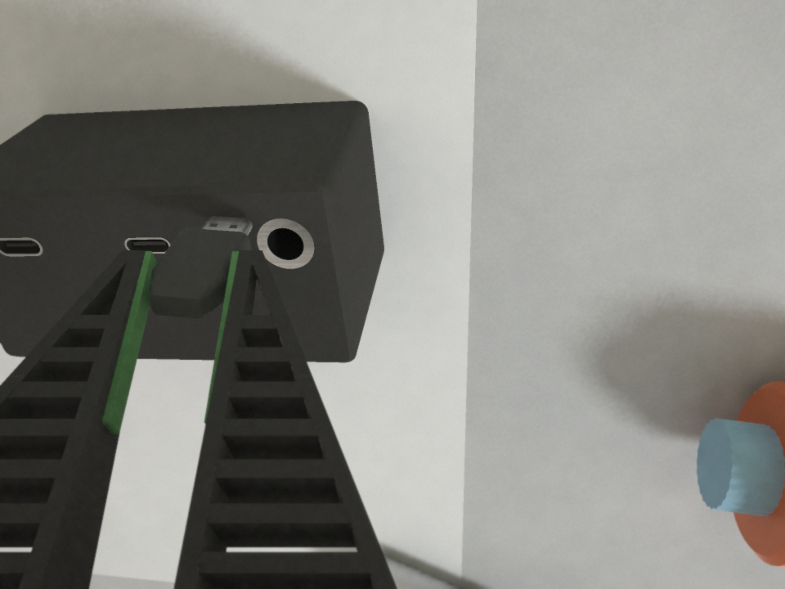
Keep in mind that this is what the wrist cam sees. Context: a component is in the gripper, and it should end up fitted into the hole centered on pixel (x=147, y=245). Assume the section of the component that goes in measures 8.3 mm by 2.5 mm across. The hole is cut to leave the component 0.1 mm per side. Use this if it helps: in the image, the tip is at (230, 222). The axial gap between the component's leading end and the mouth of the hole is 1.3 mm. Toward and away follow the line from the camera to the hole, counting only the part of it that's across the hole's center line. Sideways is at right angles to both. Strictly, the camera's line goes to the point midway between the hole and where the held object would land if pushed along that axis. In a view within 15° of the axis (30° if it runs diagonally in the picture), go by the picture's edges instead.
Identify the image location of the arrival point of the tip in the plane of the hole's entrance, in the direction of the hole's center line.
(233, 218)

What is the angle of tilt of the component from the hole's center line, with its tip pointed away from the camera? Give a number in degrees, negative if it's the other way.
-1

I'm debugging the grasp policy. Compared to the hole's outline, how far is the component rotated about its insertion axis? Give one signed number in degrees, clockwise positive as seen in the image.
5°

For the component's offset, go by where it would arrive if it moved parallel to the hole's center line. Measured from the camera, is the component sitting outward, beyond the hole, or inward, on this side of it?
Inward

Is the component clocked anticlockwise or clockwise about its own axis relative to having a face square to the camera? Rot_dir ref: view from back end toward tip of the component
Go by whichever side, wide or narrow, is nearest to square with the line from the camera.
anticlockwise
